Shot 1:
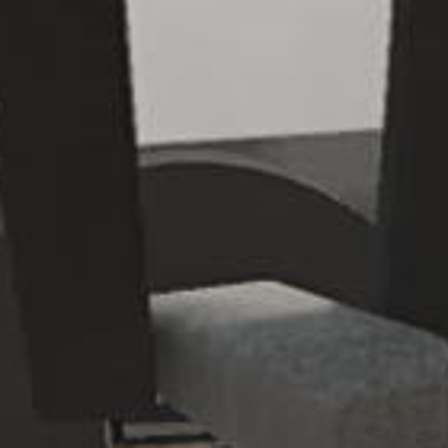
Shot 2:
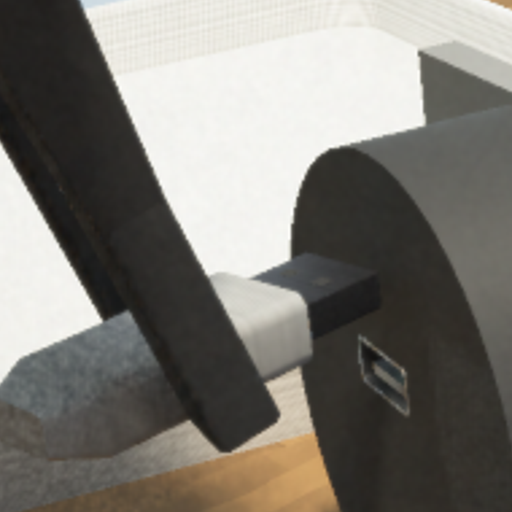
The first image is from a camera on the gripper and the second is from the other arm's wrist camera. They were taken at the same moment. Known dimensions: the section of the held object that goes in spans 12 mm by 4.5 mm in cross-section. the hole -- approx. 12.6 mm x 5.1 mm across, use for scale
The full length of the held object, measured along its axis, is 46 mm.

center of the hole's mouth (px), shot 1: (166, 423)
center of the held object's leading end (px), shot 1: (163, 311)
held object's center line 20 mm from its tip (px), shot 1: (242, 349)
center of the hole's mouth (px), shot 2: (383, 375)
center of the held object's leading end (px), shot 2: (344, 279)
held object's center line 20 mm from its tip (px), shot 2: (210, 340)
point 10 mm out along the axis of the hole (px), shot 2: (304, 396)
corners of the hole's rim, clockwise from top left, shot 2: (359, 338), (403, 372), (407, 413), (363, 377)
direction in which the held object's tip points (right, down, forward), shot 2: [0.77, -0.38, 0.52]
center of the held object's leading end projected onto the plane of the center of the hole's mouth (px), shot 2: (373, 271)
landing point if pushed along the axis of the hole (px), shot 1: (163, 304)
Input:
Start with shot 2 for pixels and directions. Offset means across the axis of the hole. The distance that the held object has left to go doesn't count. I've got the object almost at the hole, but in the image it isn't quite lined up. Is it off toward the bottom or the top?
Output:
top
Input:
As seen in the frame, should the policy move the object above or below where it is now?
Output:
Below
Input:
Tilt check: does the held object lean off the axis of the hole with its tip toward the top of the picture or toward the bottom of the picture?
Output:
up
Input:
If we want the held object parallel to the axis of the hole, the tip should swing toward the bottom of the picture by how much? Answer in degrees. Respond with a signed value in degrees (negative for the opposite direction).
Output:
8.3
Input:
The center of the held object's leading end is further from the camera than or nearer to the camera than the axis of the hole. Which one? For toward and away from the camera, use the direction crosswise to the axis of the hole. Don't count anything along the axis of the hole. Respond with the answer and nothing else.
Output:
nearer
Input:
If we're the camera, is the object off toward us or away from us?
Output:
toward us
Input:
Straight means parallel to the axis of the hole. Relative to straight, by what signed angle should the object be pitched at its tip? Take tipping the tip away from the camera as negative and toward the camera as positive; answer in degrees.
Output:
+18.6°
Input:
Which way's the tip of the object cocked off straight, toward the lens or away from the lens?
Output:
Away
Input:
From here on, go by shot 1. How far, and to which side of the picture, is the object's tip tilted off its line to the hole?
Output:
20.3° to the left
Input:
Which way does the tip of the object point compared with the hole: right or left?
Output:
Left
